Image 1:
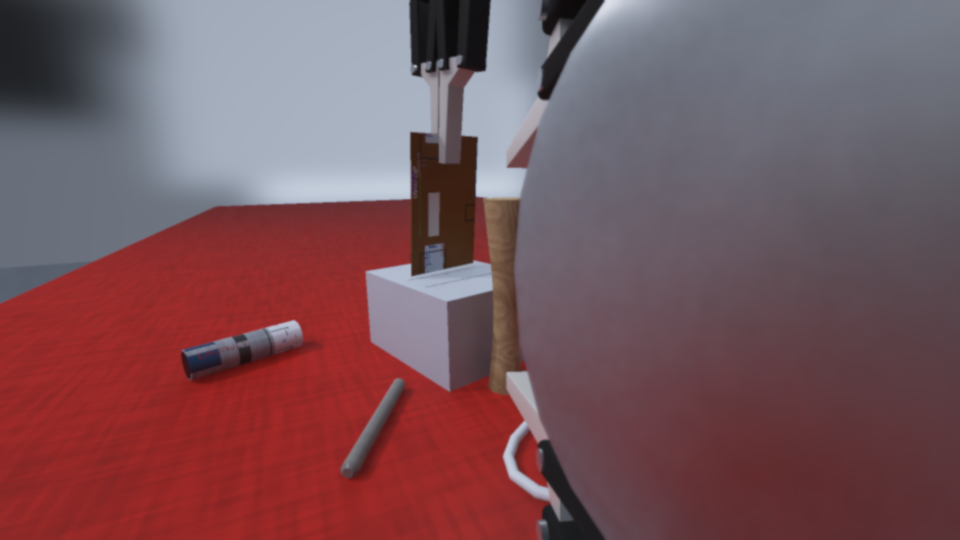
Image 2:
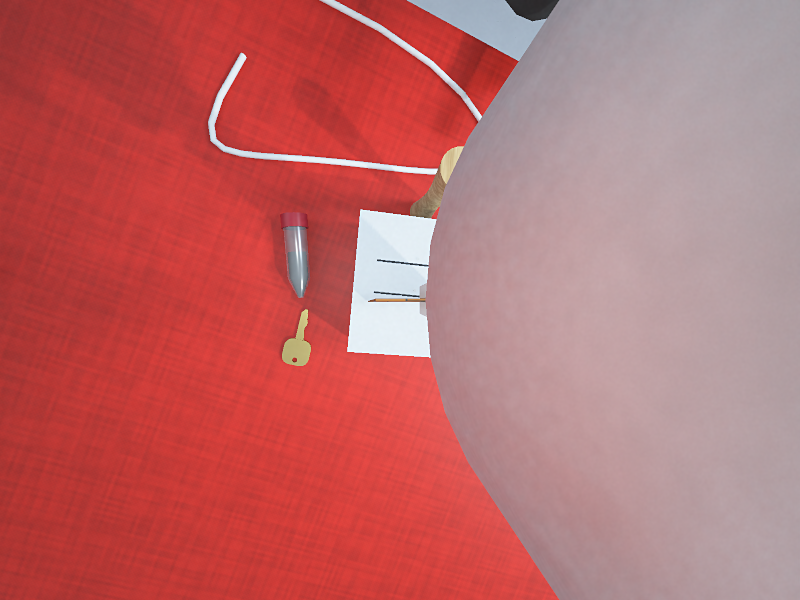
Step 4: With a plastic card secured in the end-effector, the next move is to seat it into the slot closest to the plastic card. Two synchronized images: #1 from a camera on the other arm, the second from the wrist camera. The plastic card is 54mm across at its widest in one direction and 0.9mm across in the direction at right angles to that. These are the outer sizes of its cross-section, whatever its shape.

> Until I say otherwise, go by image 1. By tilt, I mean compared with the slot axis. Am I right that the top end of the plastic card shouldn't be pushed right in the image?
Yes
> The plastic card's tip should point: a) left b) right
b
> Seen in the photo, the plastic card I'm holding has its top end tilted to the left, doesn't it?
No
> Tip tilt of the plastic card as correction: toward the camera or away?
As correction, the tip should be tilted 3° toward the camera.
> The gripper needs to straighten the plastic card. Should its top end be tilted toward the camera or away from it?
away
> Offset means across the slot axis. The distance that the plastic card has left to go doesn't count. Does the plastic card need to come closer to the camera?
Yes.
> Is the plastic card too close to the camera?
No.
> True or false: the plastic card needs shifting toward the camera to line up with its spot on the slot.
True
